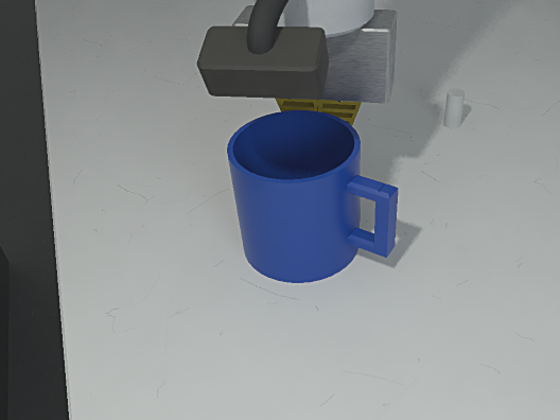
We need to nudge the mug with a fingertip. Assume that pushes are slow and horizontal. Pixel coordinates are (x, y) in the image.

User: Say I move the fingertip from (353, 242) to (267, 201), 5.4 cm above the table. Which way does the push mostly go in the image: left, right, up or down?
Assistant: left

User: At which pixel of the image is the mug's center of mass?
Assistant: (305, 206)

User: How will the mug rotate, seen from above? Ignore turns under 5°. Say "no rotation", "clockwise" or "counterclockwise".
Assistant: clockwise
